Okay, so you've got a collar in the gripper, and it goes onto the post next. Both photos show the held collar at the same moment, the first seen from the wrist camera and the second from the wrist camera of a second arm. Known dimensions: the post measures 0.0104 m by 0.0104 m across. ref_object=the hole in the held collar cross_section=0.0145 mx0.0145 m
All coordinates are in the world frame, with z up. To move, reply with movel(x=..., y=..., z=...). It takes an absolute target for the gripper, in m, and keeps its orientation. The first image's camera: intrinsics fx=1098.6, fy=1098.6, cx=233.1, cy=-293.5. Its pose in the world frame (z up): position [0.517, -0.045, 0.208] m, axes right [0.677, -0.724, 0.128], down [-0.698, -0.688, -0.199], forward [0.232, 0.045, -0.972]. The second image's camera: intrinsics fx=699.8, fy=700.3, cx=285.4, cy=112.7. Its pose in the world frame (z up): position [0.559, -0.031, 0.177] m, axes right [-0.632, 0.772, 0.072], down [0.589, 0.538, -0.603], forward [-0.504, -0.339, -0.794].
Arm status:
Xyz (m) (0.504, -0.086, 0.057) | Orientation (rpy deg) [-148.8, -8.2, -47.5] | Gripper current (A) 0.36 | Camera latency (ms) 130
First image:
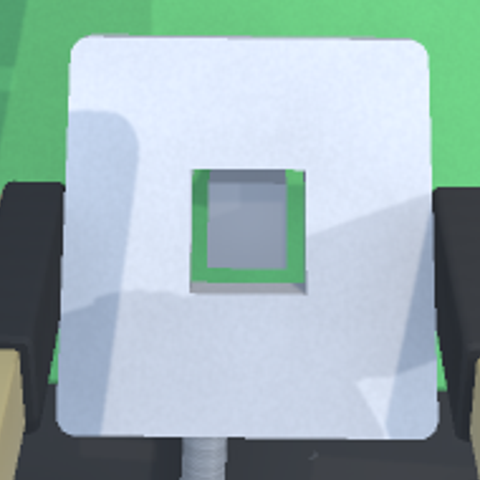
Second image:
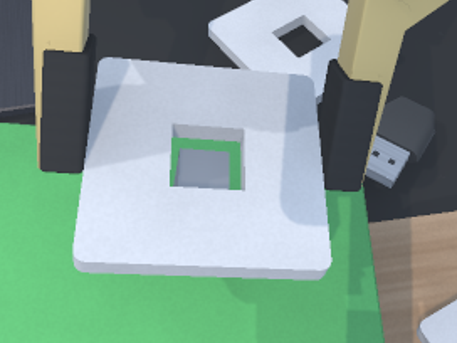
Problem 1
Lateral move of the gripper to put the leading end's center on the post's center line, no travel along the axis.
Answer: movel(x=0.503, y=-0.087, z=0.057)
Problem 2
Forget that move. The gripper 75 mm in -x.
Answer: movel(x=0.429, y=-0.086, z=0.057)
